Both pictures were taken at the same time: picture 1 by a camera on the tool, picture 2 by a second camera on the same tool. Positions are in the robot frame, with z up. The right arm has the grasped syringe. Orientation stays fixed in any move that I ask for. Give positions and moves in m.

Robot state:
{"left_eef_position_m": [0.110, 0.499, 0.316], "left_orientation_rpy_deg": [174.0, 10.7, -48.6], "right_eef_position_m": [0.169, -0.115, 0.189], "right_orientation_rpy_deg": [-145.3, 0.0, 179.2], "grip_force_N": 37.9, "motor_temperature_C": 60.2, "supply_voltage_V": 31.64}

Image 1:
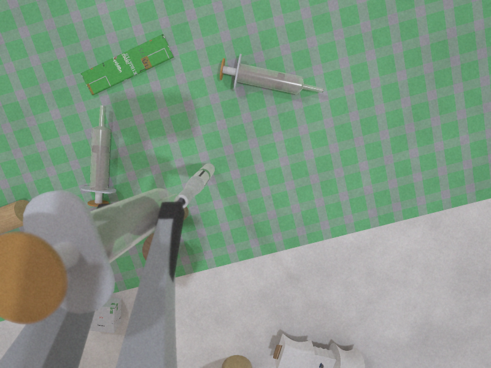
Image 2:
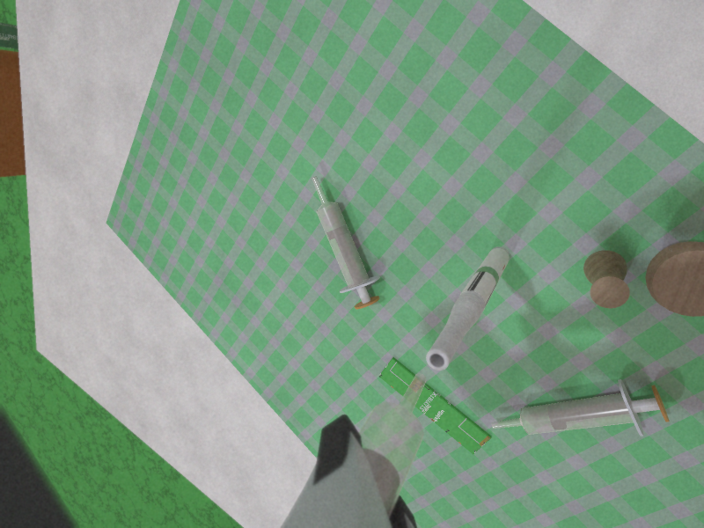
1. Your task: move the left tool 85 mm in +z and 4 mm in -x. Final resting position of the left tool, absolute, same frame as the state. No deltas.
[0.106, 0.499, 0.401]

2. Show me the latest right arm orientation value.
[-145.3, 0.0, 179.2]
